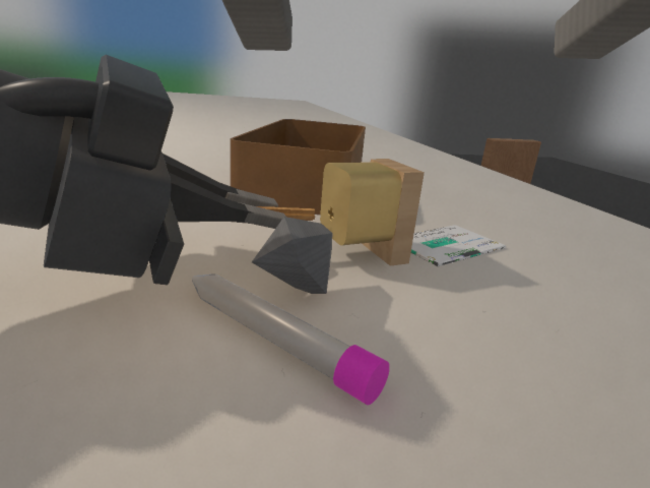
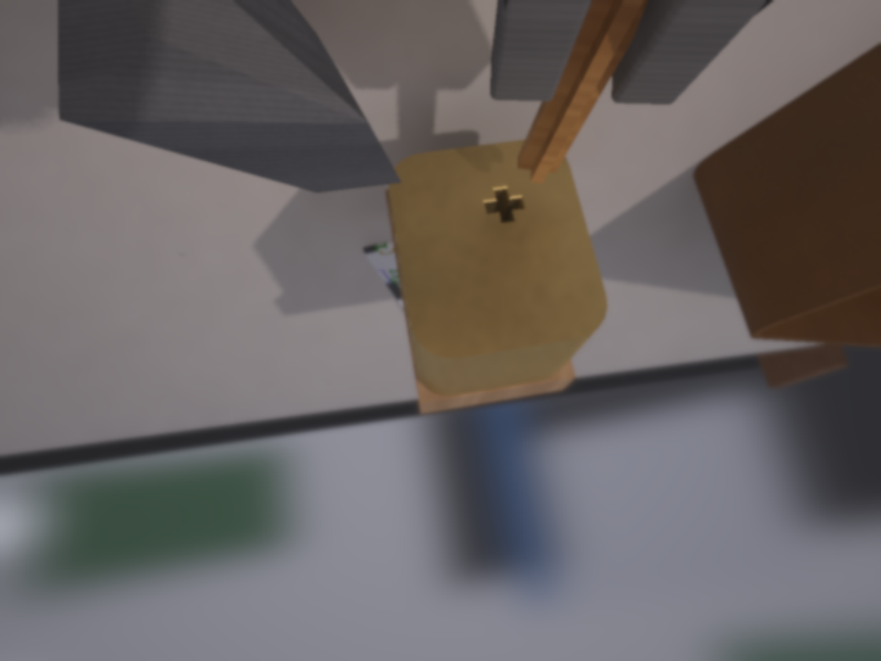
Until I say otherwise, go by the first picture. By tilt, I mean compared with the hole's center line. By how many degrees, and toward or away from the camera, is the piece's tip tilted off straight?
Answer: 3 degrees, toward the camera.
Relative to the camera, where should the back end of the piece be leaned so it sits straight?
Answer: Toward the camera
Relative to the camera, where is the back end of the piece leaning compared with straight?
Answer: Away from the camera
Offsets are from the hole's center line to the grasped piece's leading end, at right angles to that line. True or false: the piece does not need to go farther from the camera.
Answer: True
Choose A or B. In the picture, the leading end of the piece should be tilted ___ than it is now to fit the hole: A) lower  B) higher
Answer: B
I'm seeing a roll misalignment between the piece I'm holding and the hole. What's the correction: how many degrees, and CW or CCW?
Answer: 12° CCW
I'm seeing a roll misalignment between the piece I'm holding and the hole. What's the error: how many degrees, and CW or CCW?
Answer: 12° CW
